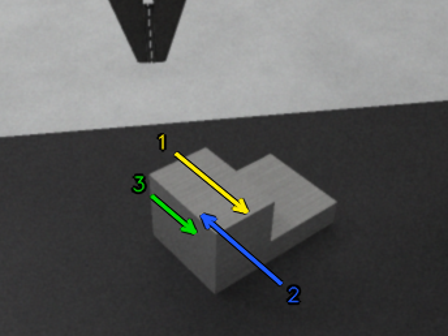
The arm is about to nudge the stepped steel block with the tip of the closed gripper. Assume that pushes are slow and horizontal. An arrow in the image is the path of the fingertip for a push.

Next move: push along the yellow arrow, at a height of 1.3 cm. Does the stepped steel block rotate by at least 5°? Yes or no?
Yes
